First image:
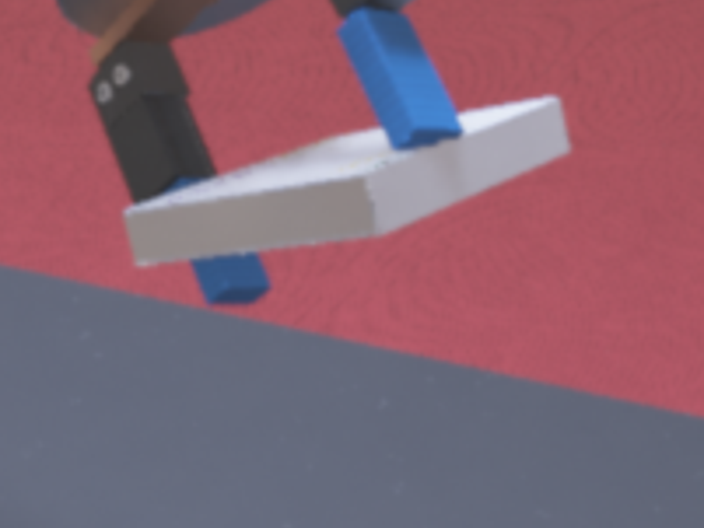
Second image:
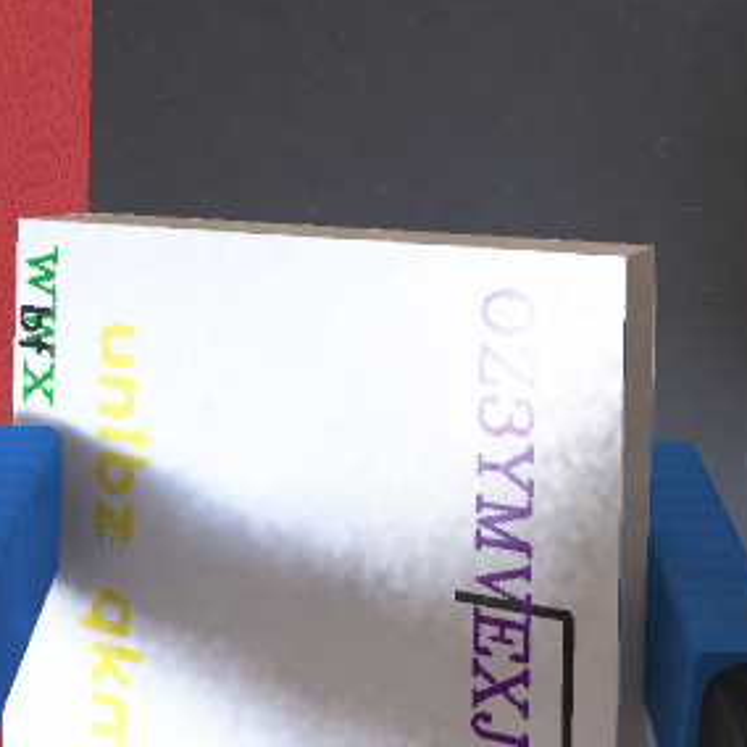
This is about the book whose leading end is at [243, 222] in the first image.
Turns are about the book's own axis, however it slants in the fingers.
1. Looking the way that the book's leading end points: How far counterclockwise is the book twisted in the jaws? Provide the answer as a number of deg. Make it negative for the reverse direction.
26
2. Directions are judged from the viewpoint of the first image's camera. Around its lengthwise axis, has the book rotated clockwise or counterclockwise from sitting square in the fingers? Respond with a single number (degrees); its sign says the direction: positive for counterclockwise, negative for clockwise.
-26
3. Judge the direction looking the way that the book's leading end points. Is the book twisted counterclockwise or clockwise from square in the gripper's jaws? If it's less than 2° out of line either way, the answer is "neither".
counterclockwise
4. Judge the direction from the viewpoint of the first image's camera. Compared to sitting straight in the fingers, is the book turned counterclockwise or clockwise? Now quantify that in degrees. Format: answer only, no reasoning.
clockwise, 26°
